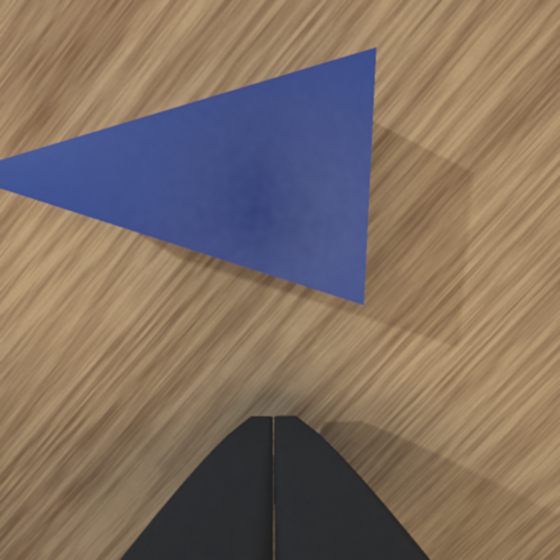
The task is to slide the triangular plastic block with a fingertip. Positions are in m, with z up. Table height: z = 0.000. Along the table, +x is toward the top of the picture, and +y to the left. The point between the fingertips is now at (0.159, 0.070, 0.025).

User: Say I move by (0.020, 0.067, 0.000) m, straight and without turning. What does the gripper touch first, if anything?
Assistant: Nothing

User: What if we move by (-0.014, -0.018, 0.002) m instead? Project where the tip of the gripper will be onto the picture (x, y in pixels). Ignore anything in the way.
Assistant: (340, 475)

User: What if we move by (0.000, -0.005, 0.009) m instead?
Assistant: (292, 440)
